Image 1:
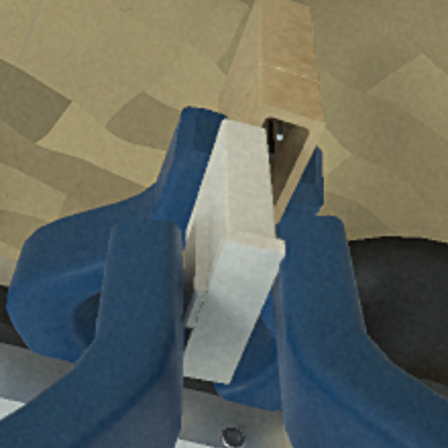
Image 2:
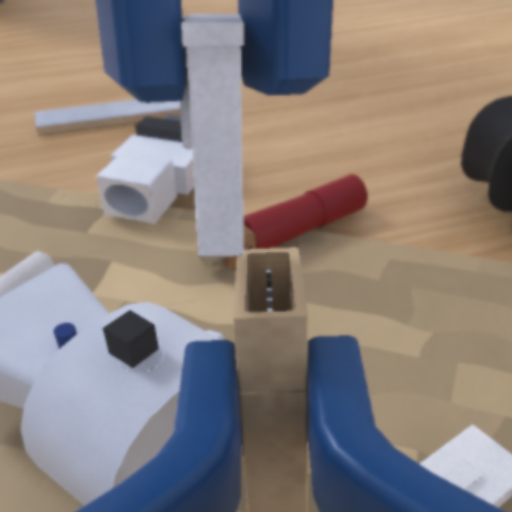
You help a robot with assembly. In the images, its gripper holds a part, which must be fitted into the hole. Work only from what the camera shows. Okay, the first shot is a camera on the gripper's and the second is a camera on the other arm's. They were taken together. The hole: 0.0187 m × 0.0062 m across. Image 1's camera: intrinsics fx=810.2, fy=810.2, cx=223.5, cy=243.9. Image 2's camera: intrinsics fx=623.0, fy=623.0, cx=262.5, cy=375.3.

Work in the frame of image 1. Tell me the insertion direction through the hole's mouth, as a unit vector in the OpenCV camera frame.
[0.03, -0.63, 0.77]
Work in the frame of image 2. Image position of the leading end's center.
(221, 232)
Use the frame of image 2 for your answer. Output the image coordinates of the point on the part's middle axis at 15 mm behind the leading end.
(217, 110)
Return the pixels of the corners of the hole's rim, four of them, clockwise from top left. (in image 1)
(266, 115), (311, 129), (261, 236), (220, 224)
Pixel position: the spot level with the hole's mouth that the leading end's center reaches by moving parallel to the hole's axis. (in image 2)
(224, 275)
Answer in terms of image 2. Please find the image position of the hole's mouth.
(269, 279)
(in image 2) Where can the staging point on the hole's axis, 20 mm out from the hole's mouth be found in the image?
(263, 122)
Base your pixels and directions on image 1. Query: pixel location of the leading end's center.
(224, 182)
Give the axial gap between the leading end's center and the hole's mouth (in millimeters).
6.2
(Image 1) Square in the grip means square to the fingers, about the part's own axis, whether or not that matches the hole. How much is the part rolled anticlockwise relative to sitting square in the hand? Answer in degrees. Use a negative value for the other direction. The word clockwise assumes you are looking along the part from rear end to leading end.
-17
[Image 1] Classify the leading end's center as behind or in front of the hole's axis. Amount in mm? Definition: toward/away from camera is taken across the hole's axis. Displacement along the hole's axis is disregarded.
3.7 mm in front
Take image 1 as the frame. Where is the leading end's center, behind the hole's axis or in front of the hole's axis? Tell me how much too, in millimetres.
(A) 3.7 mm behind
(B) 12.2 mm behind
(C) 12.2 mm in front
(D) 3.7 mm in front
D
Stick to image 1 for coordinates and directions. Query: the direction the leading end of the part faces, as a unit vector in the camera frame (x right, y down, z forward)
[-0.01, -0.63, 0.78]
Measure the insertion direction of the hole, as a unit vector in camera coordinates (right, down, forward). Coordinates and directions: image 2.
[0.04, 0.83, 0.55]
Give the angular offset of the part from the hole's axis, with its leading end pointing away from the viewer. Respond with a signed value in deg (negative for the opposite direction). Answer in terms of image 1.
0
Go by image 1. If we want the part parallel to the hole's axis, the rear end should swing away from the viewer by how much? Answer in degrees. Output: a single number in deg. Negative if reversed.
0
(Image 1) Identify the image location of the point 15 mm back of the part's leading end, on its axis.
(226, 258)
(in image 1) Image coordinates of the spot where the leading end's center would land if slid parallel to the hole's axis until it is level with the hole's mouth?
(225, 155)
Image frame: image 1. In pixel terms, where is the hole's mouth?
(263, 179)
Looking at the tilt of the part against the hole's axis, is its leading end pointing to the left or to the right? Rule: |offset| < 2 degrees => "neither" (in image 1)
left
